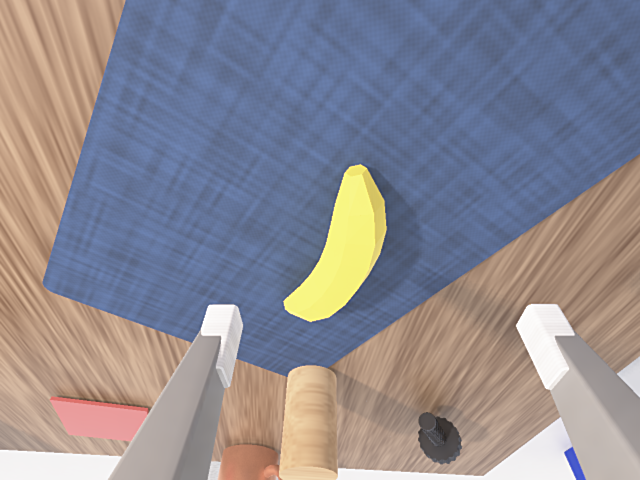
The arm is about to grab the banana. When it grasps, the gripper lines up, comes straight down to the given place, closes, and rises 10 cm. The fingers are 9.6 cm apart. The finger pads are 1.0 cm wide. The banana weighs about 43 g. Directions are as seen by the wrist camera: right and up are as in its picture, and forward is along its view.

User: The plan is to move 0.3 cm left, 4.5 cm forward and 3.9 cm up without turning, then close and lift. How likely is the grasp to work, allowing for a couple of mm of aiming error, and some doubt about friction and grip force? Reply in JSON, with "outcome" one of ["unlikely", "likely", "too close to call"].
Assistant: {"outcome": "too close to call"}
